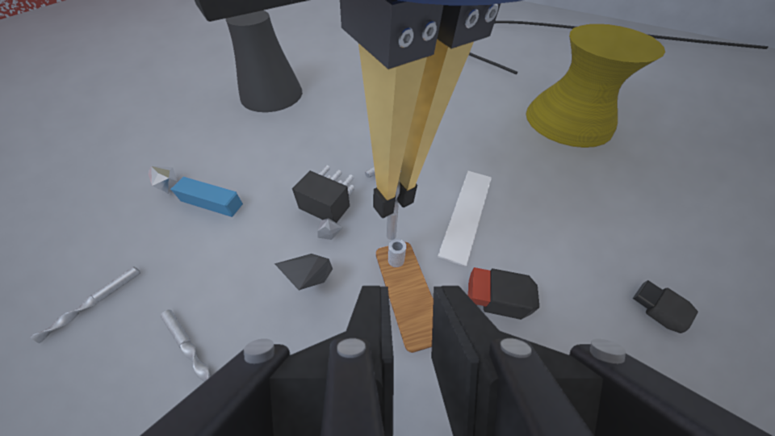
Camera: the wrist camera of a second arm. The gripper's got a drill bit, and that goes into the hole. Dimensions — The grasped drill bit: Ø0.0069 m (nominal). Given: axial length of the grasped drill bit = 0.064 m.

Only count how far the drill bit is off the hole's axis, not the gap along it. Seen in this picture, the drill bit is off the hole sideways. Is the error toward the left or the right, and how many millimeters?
Toward the left, 5 mm

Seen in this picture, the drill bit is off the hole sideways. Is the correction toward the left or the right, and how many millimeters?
Toward the right, 5 mm

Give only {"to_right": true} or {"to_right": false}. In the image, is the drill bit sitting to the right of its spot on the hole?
{"to_right": false}

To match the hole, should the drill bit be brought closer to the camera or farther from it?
Closer

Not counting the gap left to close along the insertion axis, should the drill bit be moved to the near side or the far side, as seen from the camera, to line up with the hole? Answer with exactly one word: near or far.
near
